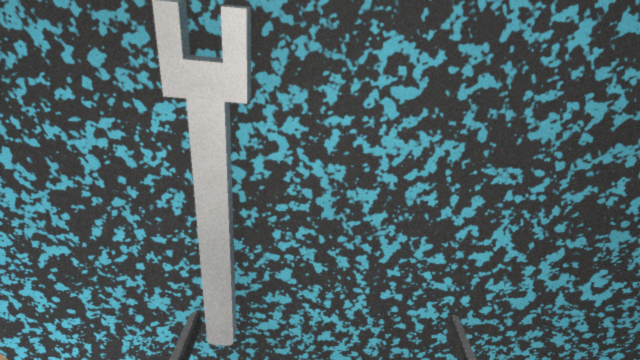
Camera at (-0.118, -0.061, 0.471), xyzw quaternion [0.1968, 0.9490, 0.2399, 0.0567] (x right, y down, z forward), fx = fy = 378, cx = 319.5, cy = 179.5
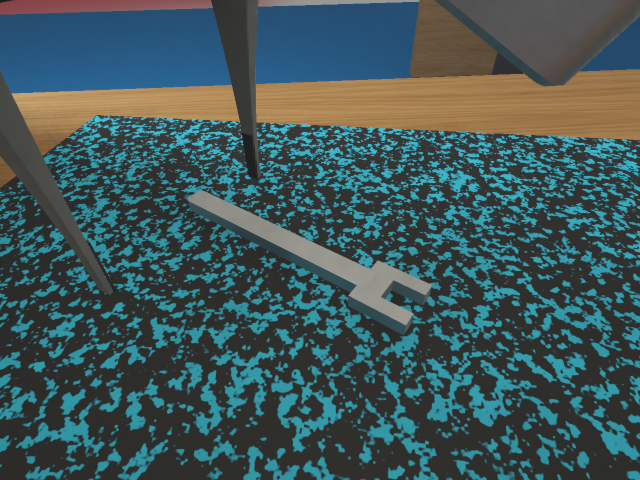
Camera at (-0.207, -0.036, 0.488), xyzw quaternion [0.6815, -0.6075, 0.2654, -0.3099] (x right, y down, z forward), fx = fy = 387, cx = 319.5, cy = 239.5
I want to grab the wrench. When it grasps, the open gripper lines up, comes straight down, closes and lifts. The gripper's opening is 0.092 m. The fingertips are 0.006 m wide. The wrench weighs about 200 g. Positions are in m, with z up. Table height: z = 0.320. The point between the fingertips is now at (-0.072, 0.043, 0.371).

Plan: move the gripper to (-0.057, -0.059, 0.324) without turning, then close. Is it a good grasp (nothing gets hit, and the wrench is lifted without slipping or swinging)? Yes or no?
Yes

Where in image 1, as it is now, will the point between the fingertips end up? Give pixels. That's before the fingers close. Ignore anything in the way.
(178, 52)

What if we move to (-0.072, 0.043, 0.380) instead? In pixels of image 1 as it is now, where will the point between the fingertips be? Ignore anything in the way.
(323, 340)

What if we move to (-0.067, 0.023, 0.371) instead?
(287, 286)

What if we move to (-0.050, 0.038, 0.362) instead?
(266, 308)

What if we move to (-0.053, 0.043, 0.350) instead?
(283, 291)

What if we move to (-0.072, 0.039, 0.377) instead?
(318, 324)
